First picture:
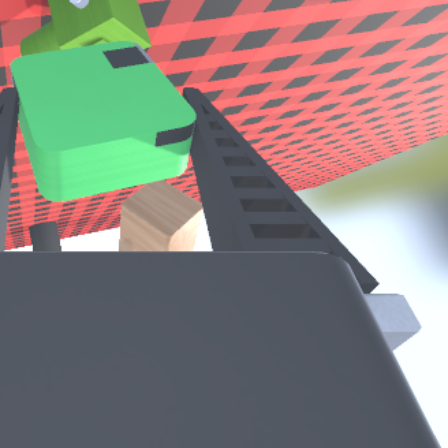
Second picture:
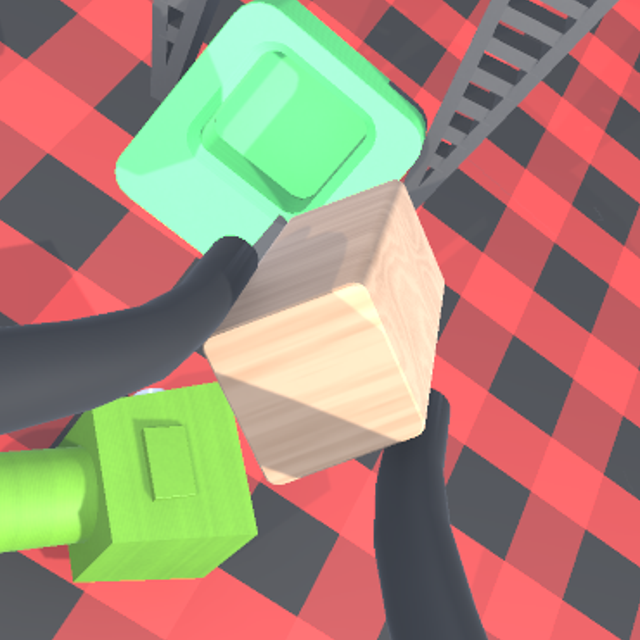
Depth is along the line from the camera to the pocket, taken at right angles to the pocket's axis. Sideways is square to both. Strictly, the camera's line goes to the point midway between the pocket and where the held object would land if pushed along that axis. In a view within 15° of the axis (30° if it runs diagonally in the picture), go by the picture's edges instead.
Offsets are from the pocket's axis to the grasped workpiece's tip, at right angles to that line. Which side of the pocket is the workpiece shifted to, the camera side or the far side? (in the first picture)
The far side, 6.9 mm.

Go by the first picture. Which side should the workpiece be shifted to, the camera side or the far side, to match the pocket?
The camera side, 6.9 mm.

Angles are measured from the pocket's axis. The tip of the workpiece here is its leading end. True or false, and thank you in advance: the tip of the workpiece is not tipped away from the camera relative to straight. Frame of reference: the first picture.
False

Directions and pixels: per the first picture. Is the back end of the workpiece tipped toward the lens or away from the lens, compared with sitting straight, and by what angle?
Toward the lens, 3°

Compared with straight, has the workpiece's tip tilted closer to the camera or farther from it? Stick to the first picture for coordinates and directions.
Farther from the camera.

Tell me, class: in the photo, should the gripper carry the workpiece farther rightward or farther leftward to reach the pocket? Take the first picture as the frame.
It should carry it farther leftward.

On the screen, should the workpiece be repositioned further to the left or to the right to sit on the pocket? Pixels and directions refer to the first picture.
It should be repositioned further to the left.

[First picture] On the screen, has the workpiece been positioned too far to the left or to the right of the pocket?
It has been positioned too far to the right.
